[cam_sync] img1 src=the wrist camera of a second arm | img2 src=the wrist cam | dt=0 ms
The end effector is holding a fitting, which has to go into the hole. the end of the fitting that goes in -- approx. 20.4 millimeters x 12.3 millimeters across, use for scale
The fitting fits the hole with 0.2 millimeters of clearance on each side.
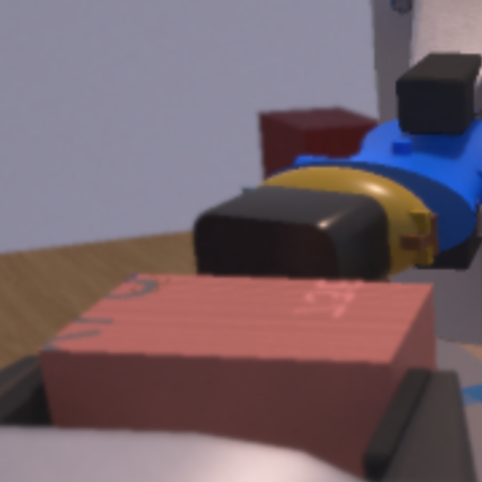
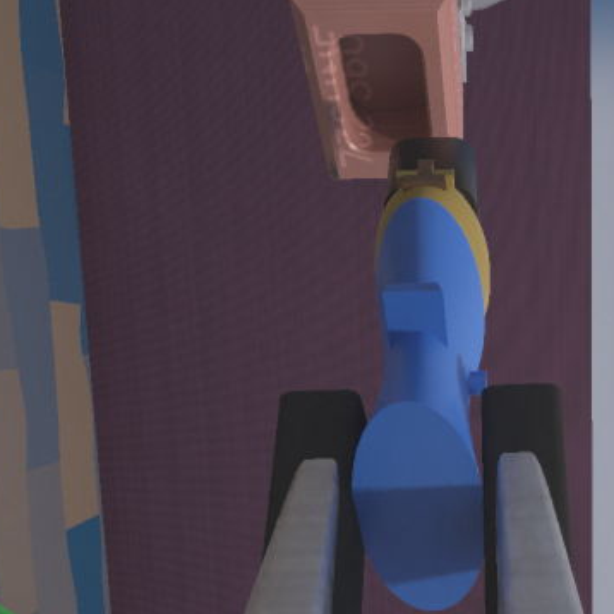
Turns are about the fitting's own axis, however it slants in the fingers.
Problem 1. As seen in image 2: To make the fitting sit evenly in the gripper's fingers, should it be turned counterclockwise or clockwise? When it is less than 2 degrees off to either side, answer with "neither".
neither
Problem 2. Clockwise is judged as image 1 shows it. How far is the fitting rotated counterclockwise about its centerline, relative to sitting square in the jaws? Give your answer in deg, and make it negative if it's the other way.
0
